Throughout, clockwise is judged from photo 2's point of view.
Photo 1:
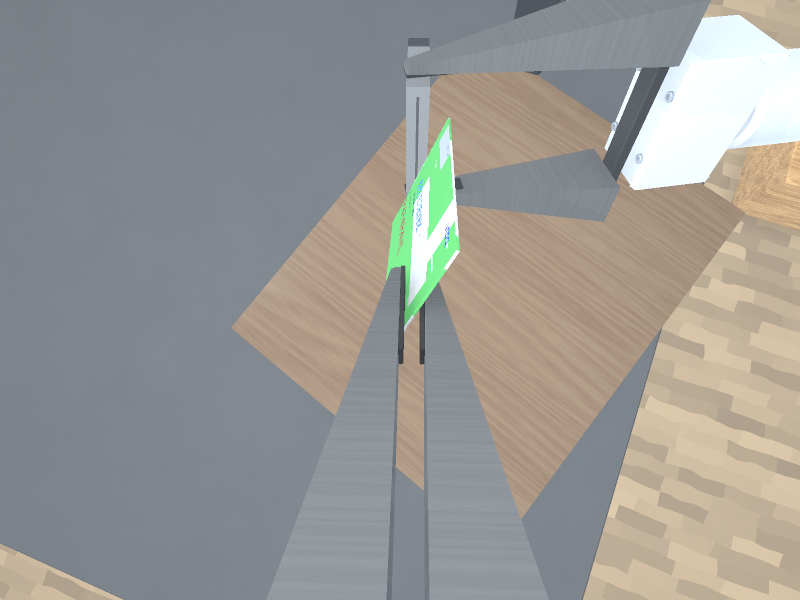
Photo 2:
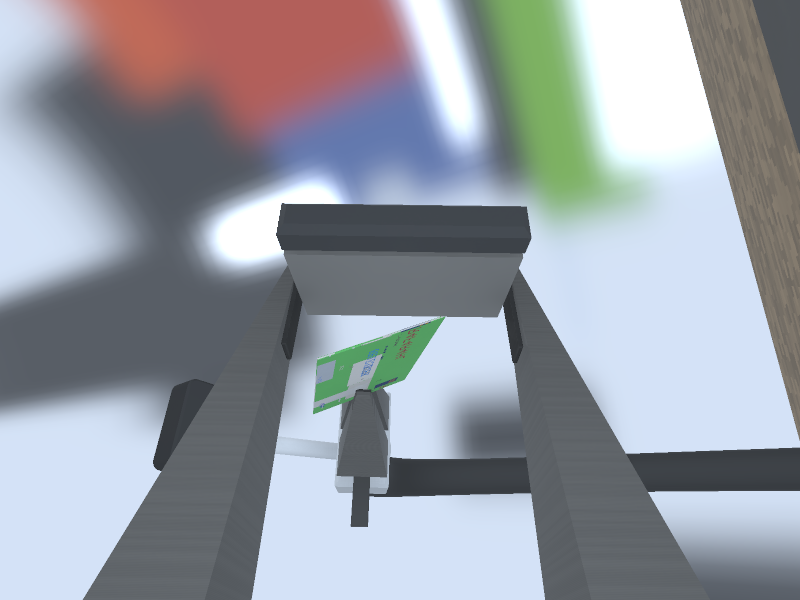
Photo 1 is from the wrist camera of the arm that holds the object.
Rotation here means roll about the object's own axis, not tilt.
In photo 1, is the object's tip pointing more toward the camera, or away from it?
away

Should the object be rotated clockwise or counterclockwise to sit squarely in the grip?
clockwise
